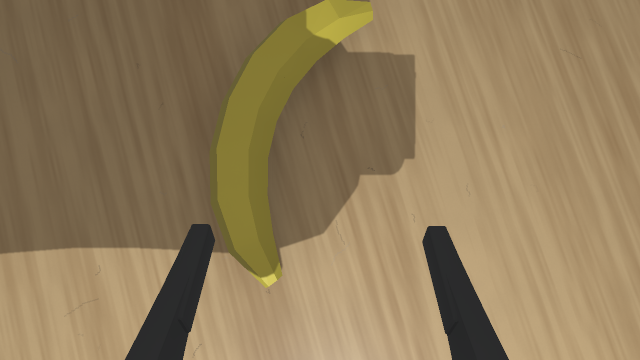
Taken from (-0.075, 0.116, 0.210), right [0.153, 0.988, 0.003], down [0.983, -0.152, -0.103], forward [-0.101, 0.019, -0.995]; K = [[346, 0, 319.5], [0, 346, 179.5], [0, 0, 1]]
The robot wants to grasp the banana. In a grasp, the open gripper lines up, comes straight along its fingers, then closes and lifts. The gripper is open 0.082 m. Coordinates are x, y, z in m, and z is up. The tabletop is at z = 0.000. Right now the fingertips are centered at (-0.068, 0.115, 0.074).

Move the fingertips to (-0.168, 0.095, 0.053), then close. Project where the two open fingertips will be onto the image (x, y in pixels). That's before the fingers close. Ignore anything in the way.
(159, 27) and (331, 28)

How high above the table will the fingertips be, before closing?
0.053 m

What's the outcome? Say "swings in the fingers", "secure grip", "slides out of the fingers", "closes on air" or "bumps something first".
closes on air

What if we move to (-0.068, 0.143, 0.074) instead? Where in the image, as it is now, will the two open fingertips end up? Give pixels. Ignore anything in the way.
(286, 220) and (496, 222)

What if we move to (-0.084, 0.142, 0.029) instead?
(287, 190) and (443, 191)
